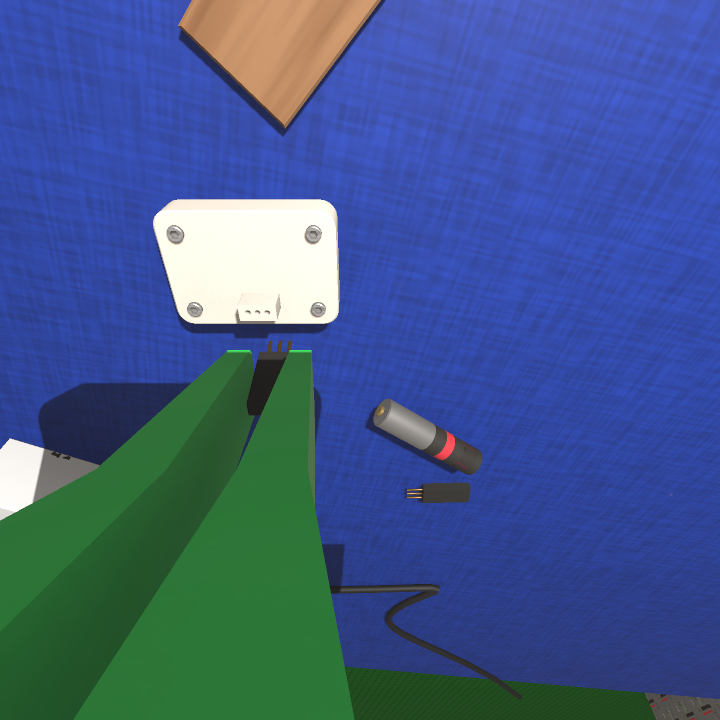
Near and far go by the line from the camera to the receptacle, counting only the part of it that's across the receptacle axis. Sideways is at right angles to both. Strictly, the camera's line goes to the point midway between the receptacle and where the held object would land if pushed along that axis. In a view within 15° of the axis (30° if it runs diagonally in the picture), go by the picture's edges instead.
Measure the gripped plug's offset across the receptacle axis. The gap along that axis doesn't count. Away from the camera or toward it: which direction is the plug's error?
Away from the camera.

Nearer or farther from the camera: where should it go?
nearer

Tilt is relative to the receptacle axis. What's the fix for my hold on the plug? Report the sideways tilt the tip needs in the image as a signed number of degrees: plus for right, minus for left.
2°

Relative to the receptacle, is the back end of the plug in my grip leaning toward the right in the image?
Yes

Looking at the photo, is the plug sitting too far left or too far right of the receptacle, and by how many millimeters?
Too far right, 8 mm
